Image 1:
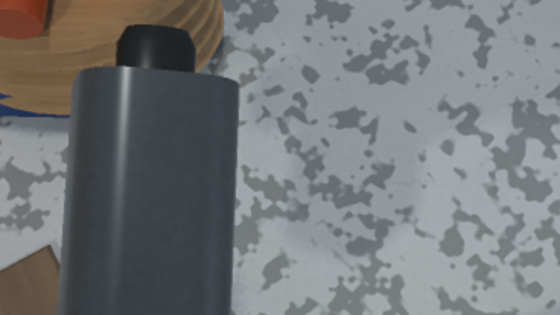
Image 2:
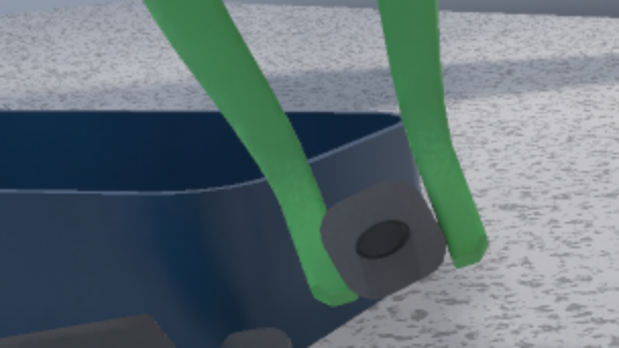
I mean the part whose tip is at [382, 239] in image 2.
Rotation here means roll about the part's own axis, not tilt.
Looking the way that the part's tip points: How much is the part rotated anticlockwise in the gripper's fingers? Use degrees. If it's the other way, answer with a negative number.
-10

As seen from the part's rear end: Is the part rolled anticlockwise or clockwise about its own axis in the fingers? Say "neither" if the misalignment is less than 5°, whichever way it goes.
clockwise

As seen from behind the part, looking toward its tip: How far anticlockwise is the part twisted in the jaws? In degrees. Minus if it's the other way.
-10
